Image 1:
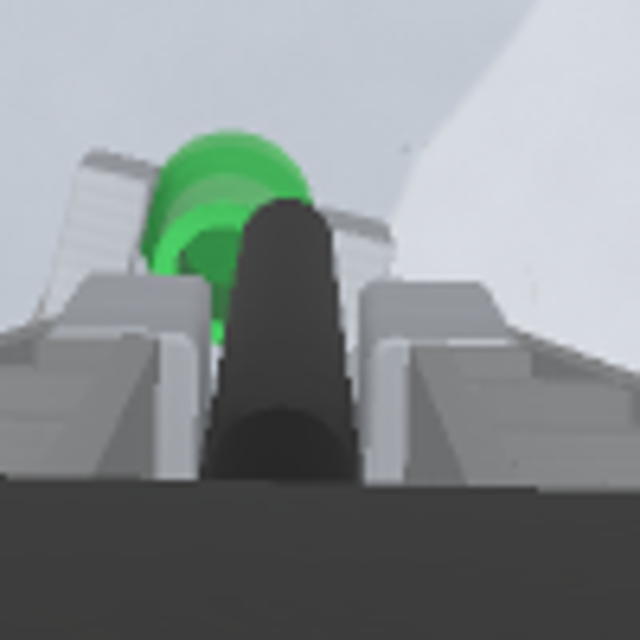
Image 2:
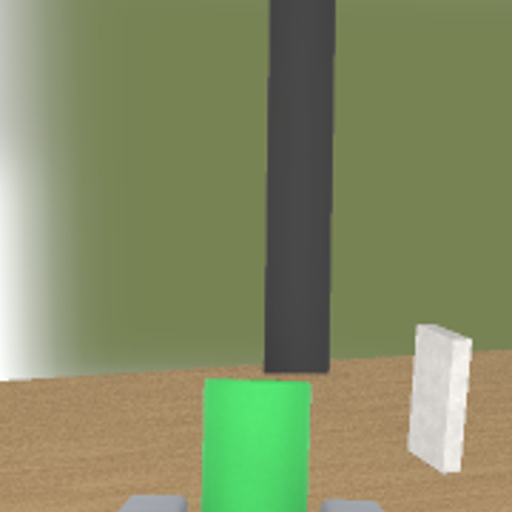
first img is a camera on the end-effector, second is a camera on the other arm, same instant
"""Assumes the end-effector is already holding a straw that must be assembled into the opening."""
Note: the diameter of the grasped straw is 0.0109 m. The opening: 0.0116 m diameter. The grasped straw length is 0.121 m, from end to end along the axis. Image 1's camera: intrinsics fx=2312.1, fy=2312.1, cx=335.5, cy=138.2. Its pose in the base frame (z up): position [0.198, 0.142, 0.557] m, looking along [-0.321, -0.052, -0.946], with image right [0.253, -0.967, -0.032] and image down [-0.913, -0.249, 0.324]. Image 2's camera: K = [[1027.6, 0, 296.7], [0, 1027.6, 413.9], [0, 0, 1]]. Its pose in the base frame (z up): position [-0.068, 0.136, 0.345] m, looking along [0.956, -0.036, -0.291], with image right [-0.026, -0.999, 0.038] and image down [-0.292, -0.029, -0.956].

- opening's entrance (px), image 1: (223, 274)
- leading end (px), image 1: (286, 242)
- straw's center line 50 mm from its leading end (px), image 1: (285, 309)
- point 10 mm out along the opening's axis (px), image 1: (221, 286)
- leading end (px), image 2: (296, 374)
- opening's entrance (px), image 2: (257, 380)
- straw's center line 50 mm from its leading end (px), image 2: (301, 68)
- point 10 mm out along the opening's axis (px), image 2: (259, 317)
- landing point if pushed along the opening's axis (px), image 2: (296, 381)
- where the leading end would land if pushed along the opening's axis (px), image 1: (286, 241)
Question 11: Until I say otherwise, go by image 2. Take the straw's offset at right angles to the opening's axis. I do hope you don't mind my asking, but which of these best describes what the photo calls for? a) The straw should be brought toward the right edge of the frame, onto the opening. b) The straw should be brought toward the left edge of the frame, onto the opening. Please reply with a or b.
b
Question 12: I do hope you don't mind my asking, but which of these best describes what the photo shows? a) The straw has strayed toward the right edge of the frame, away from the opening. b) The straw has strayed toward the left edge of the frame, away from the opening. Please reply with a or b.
a
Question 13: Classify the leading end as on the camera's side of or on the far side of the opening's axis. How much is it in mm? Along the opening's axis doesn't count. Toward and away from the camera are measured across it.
far side, 5.8 mm
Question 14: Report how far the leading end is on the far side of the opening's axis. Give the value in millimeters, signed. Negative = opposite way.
5.8
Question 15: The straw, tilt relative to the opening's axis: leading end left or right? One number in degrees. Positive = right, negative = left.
1
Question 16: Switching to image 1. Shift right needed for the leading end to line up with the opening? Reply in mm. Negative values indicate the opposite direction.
-7.5
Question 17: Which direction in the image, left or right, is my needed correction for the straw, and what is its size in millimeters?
Left, 7.5 mm
